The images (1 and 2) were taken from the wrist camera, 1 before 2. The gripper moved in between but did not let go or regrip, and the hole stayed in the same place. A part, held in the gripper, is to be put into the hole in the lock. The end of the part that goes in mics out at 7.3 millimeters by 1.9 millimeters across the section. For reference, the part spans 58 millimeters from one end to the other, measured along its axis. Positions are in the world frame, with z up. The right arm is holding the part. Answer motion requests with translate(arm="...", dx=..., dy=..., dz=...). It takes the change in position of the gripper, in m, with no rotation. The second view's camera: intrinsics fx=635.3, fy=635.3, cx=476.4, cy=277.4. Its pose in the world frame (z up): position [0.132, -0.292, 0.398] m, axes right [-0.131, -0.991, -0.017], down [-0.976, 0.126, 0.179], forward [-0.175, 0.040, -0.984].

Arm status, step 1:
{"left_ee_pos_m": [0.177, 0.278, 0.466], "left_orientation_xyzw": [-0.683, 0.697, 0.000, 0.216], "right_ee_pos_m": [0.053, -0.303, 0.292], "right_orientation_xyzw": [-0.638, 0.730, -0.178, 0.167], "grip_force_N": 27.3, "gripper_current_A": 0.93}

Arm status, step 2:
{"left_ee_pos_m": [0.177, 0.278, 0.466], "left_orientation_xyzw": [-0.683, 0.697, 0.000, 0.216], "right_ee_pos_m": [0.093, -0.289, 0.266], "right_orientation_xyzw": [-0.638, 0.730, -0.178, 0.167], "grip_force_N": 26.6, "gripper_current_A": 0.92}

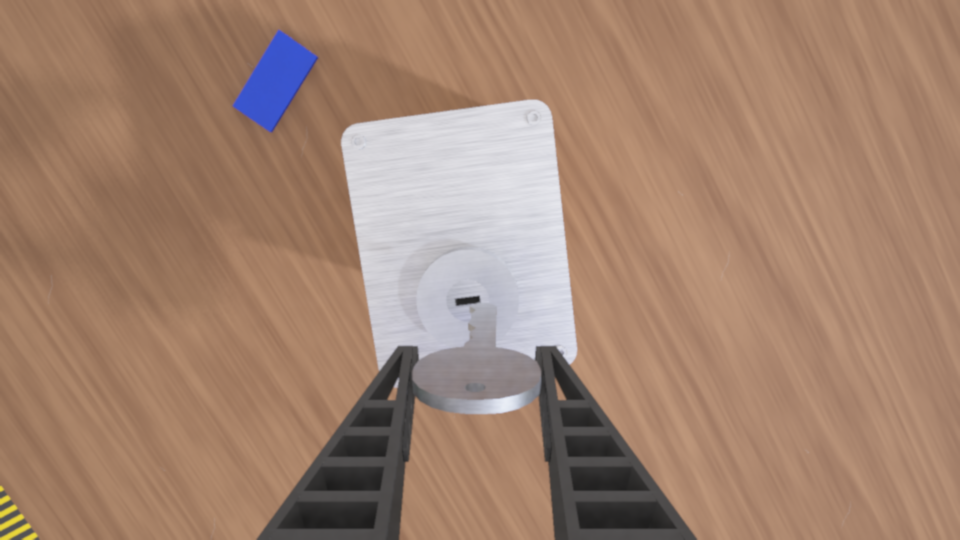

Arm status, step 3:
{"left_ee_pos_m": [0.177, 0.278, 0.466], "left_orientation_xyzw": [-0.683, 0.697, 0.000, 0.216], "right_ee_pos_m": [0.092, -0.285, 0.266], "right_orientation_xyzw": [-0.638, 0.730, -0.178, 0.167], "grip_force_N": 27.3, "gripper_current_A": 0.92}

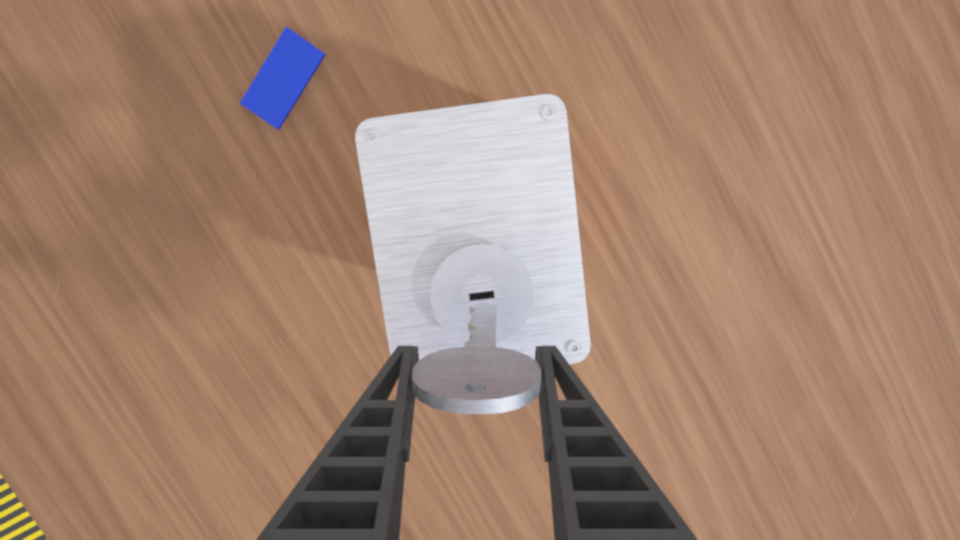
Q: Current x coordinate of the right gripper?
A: 0.092
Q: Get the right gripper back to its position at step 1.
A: translate(arm="right", dx=-0.039, dy=-0.018, dz=0.026)
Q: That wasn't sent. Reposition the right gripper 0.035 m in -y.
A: translate(arm="right", dx=0.000, dy=-0.035, dz=0.000)
